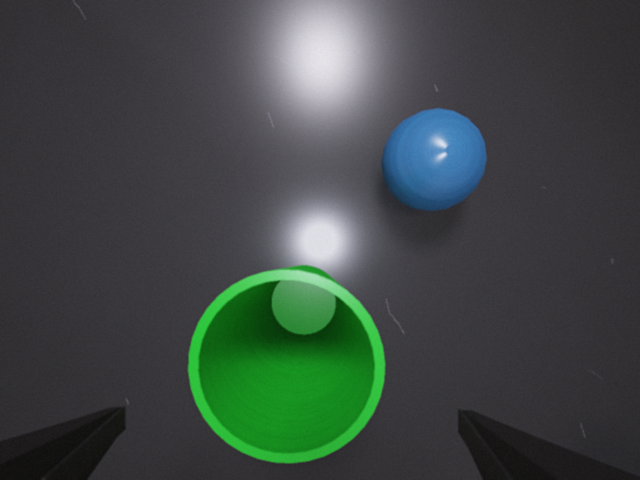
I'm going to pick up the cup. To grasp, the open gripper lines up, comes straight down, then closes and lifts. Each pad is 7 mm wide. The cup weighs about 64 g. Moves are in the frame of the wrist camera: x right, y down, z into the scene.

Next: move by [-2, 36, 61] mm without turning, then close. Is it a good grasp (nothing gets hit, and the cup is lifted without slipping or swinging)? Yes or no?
No

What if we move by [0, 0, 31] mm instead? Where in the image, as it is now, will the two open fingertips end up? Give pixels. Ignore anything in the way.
[172, 374] and [424, 376]

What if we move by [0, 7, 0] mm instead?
[125, 441] and [457, 444]
